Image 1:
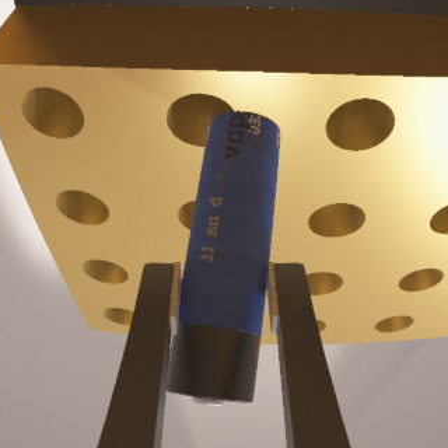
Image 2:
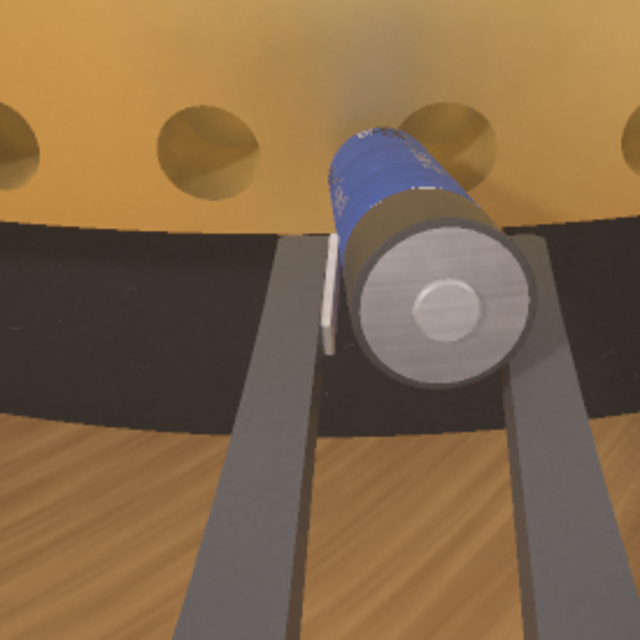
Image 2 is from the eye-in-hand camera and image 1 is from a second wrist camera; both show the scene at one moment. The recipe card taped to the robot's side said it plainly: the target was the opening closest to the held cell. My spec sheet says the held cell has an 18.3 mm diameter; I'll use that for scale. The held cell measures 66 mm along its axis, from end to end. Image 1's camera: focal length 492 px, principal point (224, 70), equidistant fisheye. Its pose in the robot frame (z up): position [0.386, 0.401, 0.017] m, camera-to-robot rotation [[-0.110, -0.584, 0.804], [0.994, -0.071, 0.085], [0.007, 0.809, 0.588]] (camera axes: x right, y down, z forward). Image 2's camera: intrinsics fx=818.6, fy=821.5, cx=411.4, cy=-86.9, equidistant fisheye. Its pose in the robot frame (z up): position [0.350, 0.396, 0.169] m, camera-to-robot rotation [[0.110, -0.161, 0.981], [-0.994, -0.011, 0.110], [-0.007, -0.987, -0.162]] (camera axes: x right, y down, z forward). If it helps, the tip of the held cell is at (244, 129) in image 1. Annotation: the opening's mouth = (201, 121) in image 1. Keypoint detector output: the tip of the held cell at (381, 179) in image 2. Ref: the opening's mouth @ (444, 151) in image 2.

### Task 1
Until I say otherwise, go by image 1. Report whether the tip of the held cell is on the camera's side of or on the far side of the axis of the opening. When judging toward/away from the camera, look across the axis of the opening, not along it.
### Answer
camera's side
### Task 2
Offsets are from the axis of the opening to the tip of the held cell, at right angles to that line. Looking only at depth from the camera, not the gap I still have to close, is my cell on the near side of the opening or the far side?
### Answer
It's on the near side.
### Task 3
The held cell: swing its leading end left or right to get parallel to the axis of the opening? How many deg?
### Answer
3 degrees left
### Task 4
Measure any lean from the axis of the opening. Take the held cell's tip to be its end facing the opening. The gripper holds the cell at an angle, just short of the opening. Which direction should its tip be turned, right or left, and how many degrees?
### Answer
Left, 3 degrees
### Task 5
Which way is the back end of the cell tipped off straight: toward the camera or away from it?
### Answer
The back end is tipped away from the camera.
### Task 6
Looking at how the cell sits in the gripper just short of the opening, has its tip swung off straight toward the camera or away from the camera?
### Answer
Its tip has swung 17° toward the camera.
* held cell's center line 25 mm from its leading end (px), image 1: (232, 222)
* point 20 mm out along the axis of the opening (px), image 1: (193, 178)
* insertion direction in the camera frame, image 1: [0.06, -0.59, 0.81]
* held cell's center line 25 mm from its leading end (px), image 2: (398, 212)
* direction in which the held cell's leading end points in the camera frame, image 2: [-0.13, 0.12, 0.98]
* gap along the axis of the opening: 5 mm
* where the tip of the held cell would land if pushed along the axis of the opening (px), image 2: (380, 165)
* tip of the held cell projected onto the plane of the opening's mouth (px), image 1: (245, 116)
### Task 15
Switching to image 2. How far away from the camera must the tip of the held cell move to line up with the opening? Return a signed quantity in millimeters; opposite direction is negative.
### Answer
-1
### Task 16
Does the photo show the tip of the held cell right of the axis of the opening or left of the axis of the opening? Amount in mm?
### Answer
12 mm left
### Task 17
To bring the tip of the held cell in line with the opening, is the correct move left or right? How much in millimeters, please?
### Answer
12 mm right
